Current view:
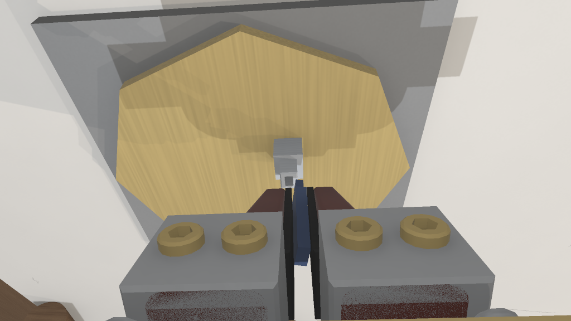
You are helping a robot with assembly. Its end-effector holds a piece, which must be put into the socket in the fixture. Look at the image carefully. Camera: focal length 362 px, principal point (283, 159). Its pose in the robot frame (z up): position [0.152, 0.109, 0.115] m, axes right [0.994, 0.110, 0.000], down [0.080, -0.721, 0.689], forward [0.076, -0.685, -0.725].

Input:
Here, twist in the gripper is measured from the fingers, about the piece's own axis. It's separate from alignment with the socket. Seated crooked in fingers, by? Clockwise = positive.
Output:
+10°

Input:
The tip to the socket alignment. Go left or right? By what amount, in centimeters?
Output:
Left, 0.30 cm

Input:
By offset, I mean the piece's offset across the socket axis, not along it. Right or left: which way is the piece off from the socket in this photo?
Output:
It's off to the right.

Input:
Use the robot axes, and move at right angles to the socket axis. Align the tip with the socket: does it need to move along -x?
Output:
Yes

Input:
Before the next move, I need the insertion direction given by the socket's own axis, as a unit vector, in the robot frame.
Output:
[0.00, 0.00, -1.00]

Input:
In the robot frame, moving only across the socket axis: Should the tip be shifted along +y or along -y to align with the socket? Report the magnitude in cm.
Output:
-y, 0.46 cm

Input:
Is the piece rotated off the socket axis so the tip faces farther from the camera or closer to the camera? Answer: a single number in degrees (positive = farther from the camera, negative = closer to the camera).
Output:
10

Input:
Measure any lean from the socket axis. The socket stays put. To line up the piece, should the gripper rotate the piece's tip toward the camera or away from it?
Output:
Rotate the tip 10° toward the camera.

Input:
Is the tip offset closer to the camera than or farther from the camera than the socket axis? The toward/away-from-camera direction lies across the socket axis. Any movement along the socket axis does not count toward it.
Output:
Closer

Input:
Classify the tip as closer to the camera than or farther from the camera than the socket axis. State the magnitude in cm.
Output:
Closer, 0.42 cm

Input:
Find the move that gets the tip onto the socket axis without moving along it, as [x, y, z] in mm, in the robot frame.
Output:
[-2.3, -4.6, 0.0]

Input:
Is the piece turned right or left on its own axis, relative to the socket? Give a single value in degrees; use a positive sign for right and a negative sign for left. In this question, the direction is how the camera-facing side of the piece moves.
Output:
10

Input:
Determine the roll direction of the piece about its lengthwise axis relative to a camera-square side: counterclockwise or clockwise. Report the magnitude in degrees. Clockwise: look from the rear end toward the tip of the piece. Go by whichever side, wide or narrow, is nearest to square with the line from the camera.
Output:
Clockwise, 11°

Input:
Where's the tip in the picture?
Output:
(298, 184)

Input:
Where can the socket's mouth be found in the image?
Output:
(289, 181)

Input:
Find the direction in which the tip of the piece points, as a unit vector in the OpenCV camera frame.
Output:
[0.00, -0.55, 0.83]

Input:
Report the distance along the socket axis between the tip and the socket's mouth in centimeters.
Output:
0.55 cm

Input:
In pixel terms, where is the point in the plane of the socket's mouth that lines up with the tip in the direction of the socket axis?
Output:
(298, 172)

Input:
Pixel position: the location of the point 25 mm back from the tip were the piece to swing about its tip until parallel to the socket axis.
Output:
(301, 256)

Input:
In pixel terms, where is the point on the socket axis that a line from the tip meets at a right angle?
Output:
(289, 193)

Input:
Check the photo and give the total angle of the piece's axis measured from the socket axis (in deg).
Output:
10°
